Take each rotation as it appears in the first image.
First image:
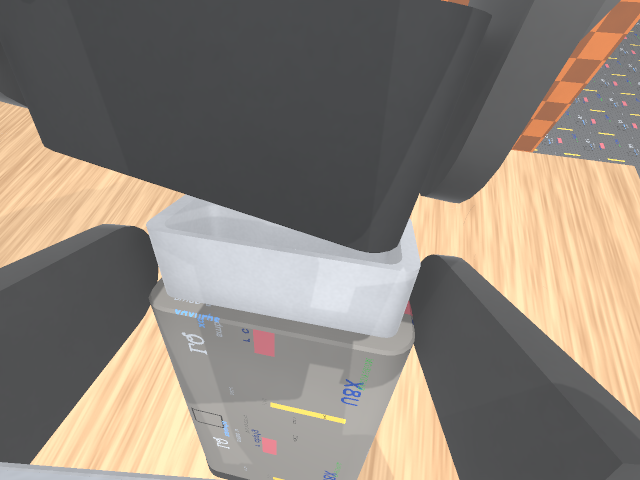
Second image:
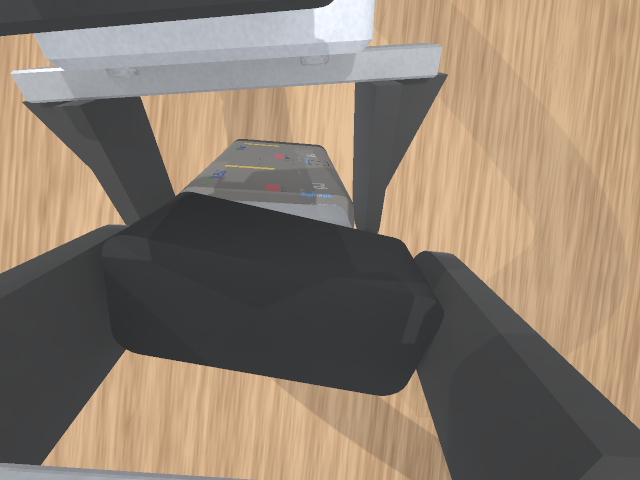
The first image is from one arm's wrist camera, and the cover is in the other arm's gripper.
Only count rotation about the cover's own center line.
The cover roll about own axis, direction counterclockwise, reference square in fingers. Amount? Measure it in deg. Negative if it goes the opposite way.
-8

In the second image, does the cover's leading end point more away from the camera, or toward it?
away
